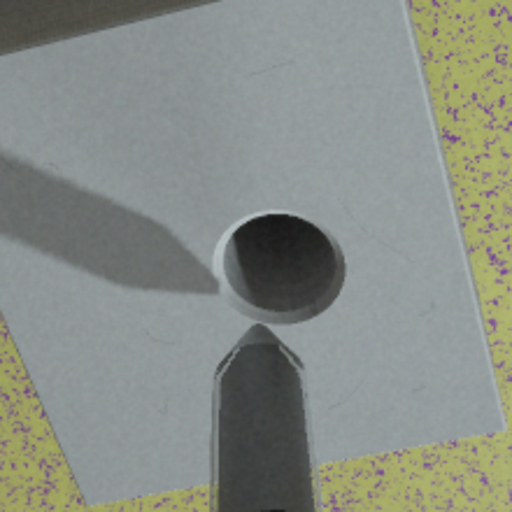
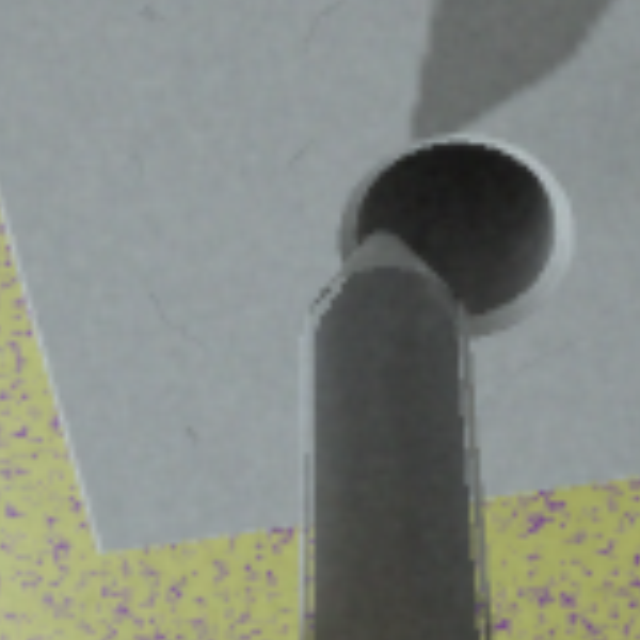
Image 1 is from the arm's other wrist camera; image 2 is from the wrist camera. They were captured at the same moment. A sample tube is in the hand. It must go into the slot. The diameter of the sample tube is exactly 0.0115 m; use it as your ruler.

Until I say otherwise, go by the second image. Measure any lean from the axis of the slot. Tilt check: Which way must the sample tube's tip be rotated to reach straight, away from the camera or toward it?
The tip must be rotated 6° away from the camera.
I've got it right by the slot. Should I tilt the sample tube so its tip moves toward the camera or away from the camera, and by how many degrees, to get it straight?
Tip away from the camera, 6°
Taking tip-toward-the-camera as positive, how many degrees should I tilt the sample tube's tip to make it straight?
-6 degrees
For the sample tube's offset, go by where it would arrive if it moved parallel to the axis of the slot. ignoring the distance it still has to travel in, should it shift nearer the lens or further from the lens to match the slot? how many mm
further from the lens, 3.2 mm
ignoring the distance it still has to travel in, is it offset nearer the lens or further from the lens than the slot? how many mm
nearer the lens, 3.2 mm
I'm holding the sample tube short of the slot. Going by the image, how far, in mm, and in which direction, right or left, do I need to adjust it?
5.5 mm, right
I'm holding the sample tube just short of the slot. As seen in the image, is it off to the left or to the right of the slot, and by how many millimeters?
To the left, 5.5 mm
